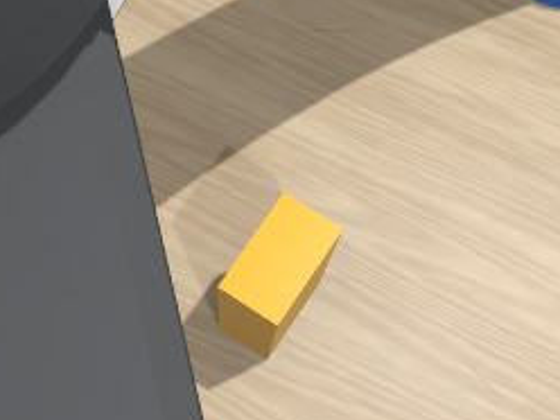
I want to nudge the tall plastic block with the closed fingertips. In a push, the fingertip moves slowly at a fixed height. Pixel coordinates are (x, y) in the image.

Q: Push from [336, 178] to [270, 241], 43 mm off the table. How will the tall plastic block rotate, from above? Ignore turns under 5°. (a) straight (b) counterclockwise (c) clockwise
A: b
